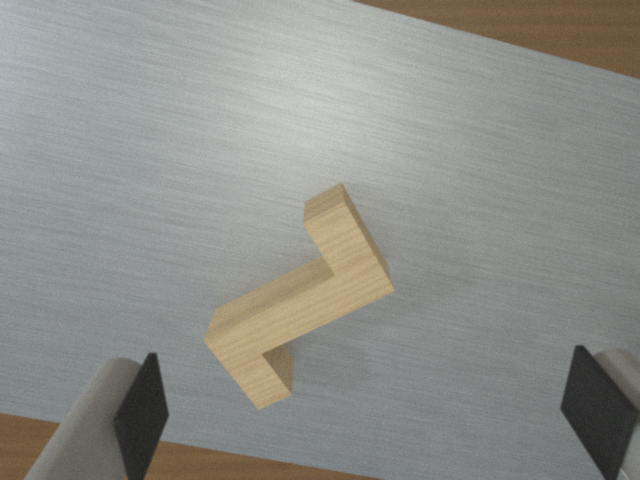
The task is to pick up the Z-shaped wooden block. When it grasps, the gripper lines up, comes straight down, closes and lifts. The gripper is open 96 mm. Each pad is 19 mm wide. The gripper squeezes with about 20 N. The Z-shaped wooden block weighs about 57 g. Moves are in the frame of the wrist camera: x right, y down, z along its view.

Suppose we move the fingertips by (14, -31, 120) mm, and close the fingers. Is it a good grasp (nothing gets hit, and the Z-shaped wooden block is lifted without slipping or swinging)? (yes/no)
yes

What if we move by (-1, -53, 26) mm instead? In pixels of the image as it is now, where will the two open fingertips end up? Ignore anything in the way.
(188, 177) and (514, 170)
